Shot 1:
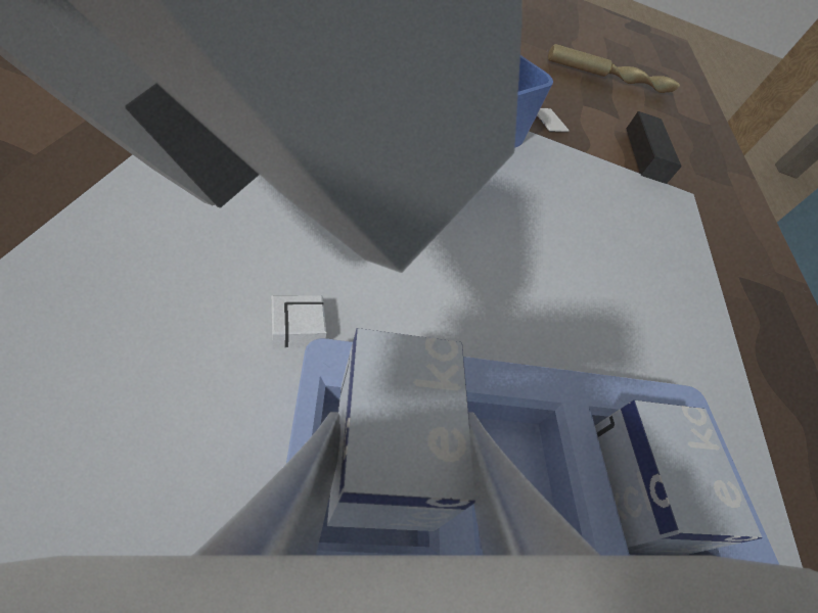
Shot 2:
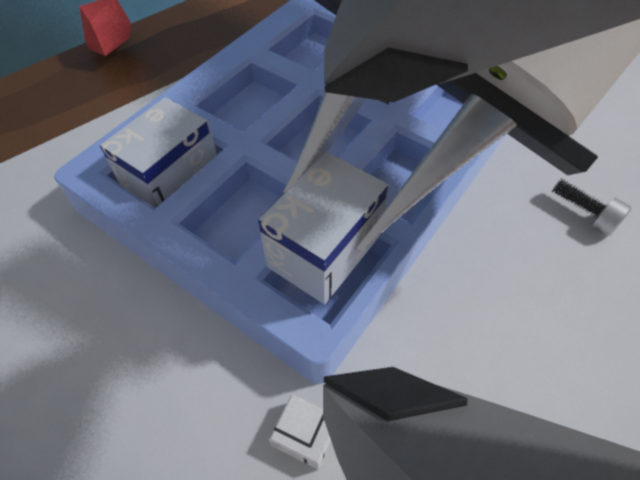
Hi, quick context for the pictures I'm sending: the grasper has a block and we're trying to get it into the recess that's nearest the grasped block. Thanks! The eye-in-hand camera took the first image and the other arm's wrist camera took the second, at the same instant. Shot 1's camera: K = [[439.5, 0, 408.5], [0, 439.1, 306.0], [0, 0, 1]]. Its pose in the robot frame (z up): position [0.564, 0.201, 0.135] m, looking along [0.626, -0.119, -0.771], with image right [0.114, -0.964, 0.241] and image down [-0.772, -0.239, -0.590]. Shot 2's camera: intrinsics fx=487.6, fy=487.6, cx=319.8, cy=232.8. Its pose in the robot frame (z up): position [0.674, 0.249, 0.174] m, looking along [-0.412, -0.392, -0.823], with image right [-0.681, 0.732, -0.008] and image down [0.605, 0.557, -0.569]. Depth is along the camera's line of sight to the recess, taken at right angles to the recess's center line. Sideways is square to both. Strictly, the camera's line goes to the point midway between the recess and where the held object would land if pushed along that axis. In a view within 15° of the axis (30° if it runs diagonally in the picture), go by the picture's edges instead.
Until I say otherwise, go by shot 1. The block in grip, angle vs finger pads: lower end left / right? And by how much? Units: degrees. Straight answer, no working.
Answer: left, 14 degrees
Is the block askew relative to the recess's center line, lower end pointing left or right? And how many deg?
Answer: 0 degrees
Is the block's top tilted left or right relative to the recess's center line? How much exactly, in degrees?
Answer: 0 degrees
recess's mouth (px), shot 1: (374, 457)
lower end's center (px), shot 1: (384, 452)
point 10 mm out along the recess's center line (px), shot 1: (382, 444)
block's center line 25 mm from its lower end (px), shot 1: (407, 413)
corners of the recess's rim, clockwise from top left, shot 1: (326, 382), (427, 393), (431, 545), (306, 540)
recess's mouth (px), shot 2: (328, 259)
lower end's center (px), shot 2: (325, 250)
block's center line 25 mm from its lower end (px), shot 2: (325, 208)
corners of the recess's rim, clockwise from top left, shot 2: (327, 205), (392, 242), (330, 322), (262, 277)
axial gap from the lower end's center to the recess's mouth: 4.5 mm
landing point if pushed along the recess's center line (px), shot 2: (325, 256)
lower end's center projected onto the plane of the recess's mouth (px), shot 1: (380, 458)
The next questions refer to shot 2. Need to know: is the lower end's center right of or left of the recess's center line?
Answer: left
